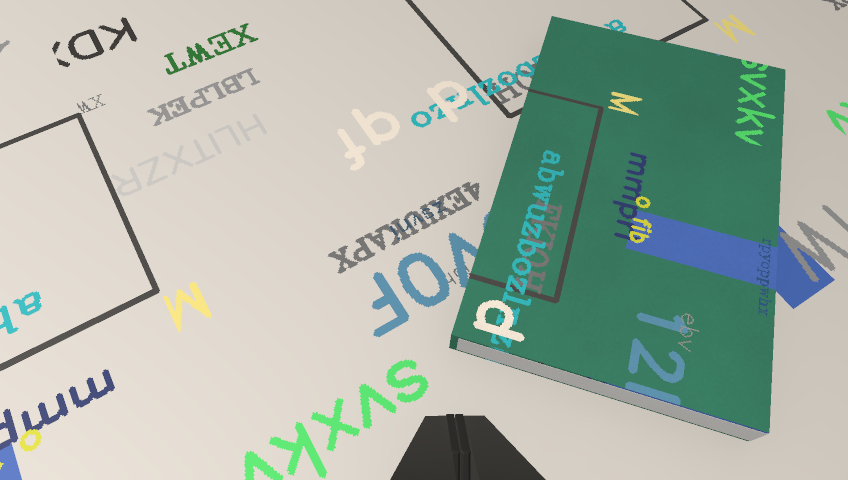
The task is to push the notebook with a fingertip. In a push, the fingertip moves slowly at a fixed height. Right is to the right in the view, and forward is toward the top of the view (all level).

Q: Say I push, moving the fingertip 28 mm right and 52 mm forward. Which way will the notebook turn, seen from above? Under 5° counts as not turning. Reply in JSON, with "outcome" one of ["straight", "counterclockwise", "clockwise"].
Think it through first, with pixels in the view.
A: The push goes from [454, 428] to [544, 246].
In the view, it goes mostly up.
The center of mass is at [634, 194].
The push's line passes left of the center of mass.
Pushing up, left of the center of mass, turns it clockwise.
Answer: {"outcome": "clockwise"}

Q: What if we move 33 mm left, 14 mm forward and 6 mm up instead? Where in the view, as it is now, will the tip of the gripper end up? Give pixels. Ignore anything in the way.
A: [323, 367]

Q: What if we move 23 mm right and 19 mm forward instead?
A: [539, 355]
